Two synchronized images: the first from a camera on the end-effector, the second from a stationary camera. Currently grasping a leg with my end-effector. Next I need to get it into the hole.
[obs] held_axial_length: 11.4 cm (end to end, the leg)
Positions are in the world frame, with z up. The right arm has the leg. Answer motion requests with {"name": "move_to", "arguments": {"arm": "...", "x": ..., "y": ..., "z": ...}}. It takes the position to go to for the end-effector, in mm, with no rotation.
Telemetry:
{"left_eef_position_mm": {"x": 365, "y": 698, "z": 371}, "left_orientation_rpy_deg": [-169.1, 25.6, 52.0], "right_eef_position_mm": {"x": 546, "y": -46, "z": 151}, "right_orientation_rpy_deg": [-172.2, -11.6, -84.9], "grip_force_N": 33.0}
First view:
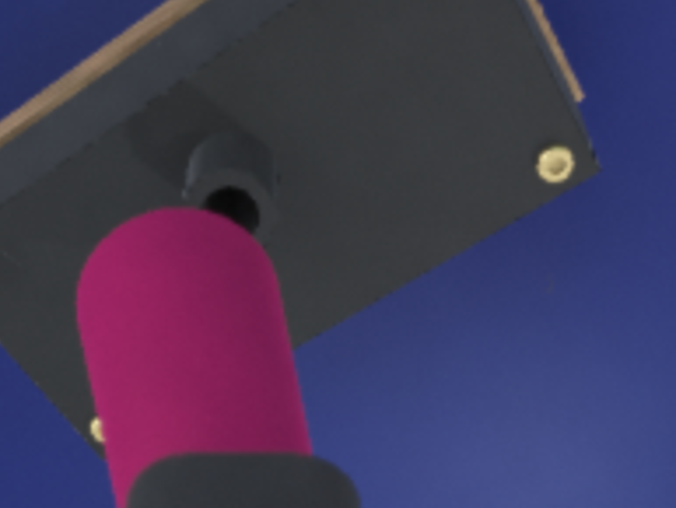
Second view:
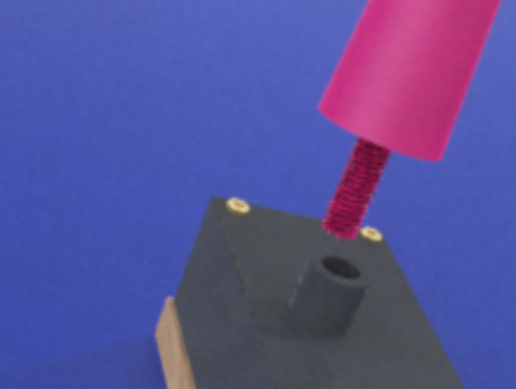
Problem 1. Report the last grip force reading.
33.0 N
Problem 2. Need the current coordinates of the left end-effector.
{"x": 365, "y": 698, "z": 371}
